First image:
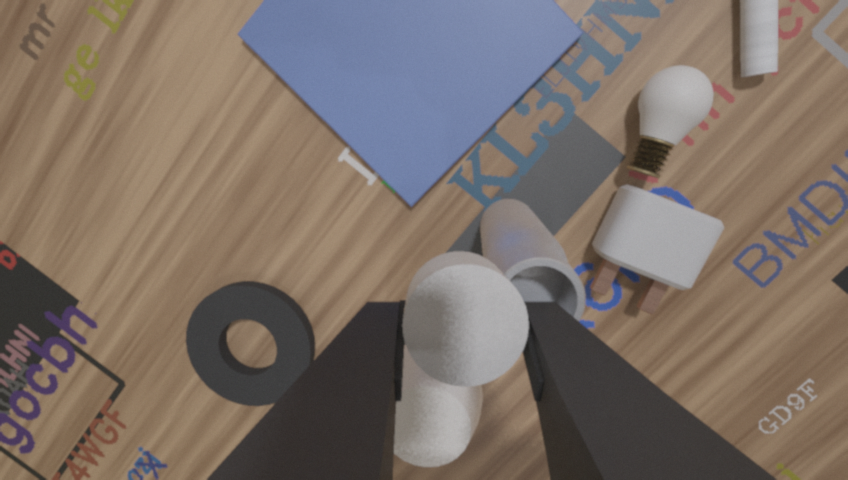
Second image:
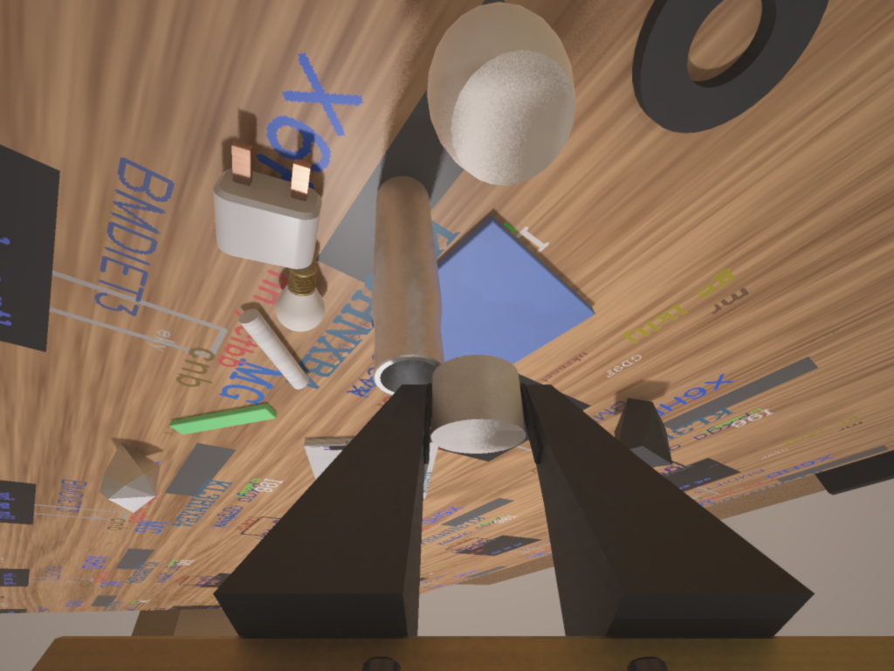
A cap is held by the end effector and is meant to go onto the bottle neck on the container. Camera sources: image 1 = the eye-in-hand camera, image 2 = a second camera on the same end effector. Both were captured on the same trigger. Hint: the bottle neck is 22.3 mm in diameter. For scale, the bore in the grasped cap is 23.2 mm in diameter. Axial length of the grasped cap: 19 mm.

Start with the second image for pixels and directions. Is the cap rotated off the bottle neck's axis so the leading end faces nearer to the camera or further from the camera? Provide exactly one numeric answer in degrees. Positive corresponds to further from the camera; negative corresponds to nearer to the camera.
-5
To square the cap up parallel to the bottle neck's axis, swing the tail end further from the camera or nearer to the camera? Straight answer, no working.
Nearer
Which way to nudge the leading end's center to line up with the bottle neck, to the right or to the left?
Left
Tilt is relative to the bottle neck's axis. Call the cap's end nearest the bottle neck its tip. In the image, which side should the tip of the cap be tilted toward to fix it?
Left
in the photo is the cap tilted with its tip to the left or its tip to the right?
right
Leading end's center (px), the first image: [458, 303]
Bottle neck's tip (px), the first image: [539, 301]
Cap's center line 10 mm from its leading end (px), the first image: [462, 314]
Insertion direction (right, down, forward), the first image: [0.10, -0.21, 0.97]
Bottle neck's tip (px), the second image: [410, 378]
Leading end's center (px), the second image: [475, 377]
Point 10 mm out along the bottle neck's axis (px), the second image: [411, 406]
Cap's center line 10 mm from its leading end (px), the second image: [476, 407]
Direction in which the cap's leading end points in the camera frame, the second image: [0.00, -0.81, 0.58]
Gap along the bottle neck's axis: 2 mm
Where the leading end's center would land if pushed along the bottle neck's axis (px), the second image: [474, 372]
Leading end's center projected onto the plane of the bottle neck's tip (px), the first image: [459, 300]
